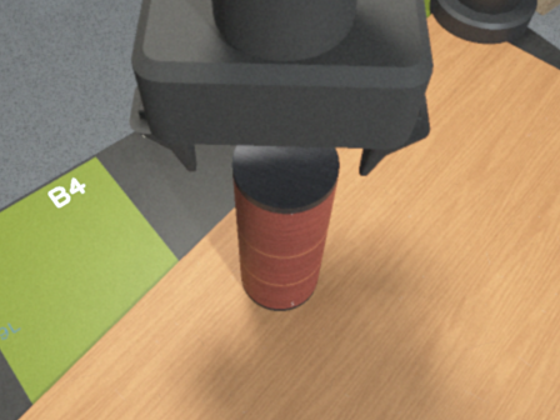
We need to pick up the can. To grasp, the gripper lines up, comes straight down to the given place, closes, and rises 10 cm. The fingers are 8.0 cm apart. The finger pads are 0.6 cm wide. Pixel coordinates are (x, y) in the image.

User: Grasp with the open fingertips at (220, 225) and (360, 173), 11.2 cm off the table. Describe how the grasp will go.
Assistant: It's held firmly, and lifts cleanly.
